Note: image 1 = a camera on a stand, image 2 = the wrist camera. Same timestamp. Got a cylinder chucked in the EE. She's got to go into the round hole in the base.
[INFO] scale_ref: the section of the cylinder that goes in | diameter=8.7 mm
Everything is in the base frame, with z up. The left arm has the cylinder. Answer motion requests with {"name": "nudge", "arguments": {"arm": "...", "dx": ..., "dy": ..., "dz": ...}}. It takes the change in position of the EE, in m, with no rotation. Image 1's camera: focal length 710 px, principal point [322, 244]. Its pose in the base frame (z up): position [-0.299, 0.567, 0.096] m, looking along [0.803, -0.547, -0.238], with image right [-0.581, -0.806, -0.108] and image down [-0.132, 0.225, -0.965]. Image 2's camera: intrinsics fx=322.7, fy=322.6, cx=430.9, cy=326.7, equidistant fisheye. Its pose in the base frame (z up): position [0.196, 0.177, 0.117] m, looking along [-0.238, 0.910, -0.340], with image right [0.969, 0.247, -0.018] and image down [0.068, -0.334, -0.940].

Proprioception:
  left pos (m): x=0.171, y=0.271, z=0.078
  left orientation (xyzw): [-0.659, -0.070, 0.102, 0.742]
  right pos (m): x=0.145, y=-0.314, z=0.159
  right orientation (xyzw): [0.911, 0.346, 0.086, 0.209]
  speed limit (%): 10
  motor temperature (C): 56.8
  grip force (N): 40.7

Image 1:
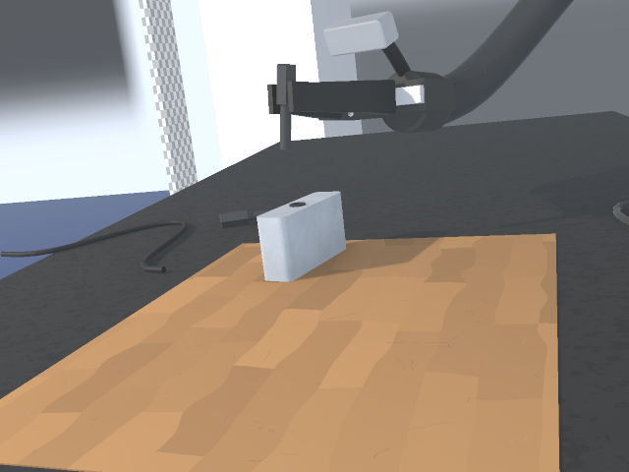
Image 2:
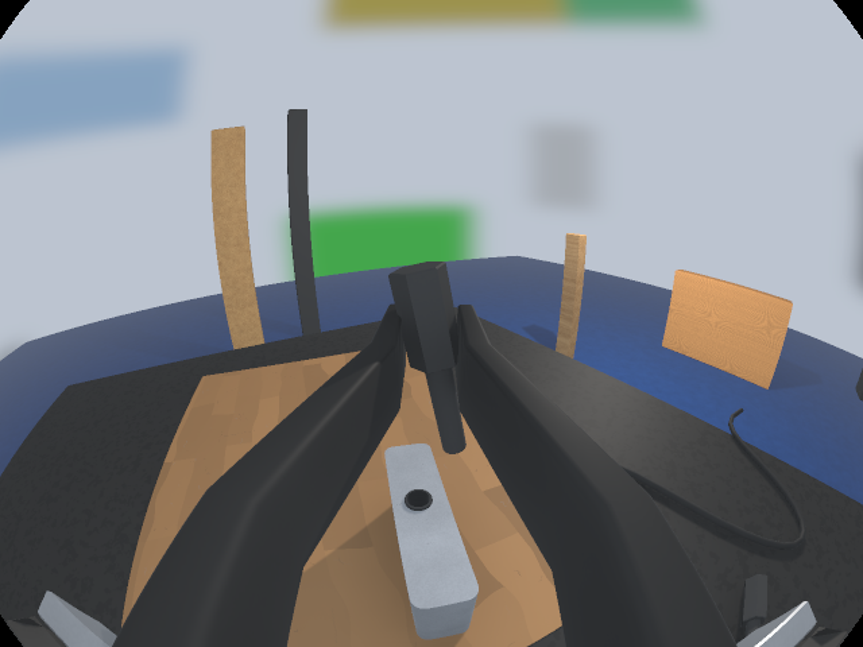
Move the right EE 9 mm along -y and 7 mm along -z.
{"name": "nudge", "arguments": {"arm": "right", "dx": 0.000, "dy": -0.009, "dz": -0.007}}

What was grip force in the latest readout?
40.7 N
